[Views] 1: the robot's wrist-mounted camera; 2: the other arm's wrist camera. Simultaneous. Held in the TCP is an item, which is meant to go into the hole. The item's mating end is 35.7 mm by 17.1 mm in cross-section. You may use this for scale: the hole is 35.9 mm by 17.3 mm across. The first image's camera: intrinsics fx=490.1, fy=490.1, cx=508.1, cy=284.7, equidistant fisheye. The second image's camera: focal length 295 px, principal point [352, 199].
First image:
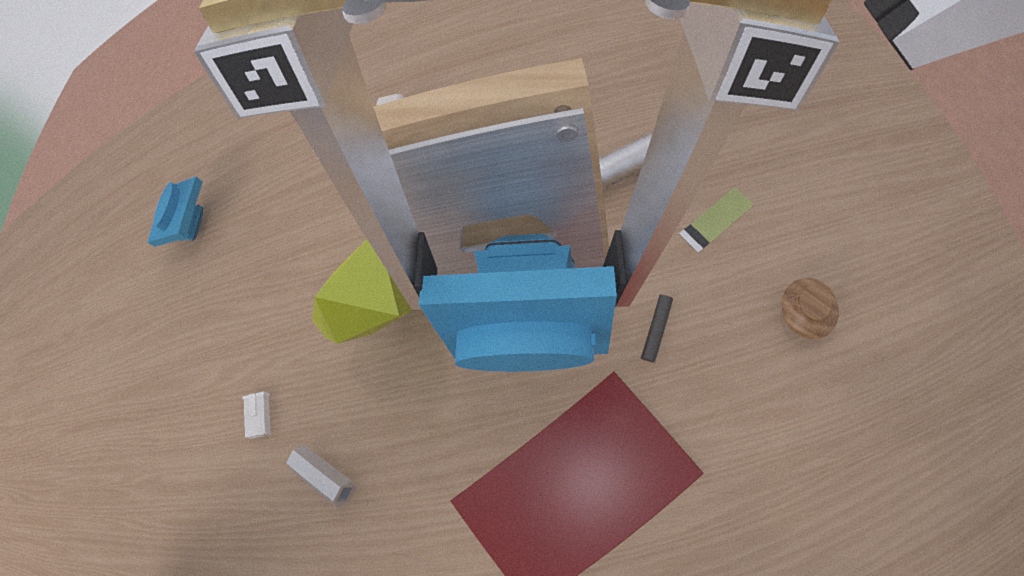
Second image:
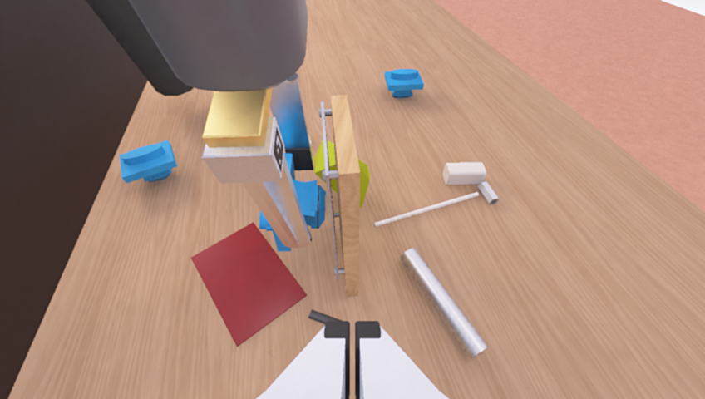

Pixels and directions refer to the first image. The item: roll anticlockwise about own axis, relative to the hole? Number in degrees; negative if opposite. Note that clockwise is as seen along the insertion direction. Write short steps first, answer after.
Across its leading end, its midline runs from [493, 244] to [555, 241]
Matched to the hole, that would run from [494, 246] to [554, 239]
So it's rolled about 6° clockwise
Answer: -6
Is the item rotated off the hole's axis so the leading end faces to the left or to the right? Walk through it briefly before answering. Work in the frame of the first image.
Leading end at [524, 243]
30 mm back along its center line: [523, 318]
If it were straight, that would be at [530, 320]
The difference has a component of 6.9 px to the left
At about 2.97 px/mm, that's 6.9 / 2.97 = 2.3 mm
Its rear end leans asin(2.3 / 30) = 4° that way, so its leading end points to the right
Answer: right
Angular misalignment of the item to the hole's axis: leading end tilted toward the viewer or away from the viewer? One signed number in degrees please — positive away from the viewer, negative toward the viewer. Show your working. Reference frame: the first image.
If it were straight, the item would be seen about 61° from end-on
It's seen about 57° from end-on
Its rear end leans 61 - 57 = 4° toward the viewer, so its leading end points away from the viewer
Answer: 4
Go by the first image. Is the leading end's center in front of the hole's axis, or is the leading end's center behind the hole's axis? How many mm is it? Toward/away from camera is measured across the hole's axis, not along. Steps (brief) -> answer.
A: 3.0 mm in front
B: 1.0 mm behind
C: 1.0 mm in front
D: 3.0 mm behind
The first image: leading end at [524, 243], hole at [502, 232]
The second image: leading end at [325, 203], hole at [328, 192]
Let g be the gap along the axis, d the offset away from the first image's camera, and s the offset to the right in the first image
s ≈ 7.5 mm
In the first image it looks 4.2 mm out along the axis: 0.86 g + 0.5 d - 0.01 s = 4.2
In the second image it looks 3.3 mm out along the axis: 1.0 g - 0.01 d + 0.01 s = 3.3
Solving: g = 3.3 mm, d = 3.0 mm
Answer: D
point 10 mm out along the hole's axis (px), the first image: [504, 257]
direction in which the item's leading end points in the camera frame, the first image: [0.02, -0.88, 0.48]
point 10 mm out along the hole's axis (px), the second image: [315, 194]
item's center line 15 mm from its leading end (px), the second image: [305, 203]
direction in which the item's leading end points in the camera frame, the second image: [1.00, 0.02, 0.09]
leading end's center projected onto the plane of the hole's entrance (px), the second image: [329, 203]
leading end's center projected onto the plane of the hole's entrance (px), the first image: [523, 235]
